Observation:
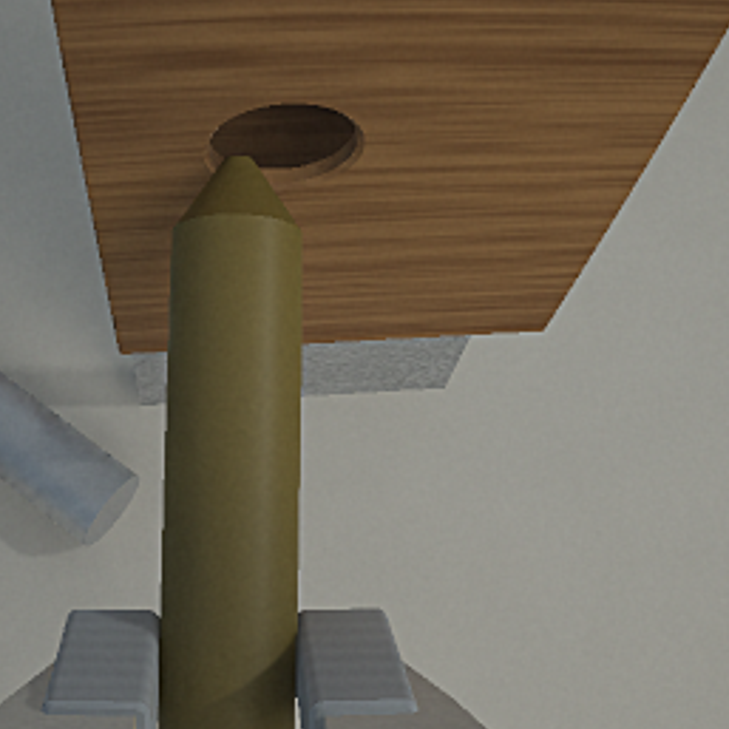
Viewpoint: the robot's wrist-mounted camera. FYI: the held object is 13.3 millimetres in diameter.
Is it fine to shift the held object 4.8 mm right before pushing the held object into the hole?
No. Swing the held object's tail end 6° right and 11° towards the camera, pivoting on its tip. Then make that move, and push it straight in.
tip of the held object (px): [238, 160]
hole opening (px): [284, 149]
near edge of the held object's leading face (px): [237, 155]
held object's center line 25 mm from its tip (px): [233, 399]
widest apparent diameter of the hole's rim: 150 px
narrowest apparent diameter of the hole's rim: 80 px
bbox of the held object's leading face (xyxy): [223, 155, 253, 165]
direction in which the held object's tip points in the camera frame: [0.02, -0.98, 0.17]
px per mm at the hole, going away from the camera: 5.1
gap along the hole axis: 0.5 mm
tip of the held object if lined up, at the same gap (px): [284, 153]
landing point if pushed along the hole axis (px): [238, 156]
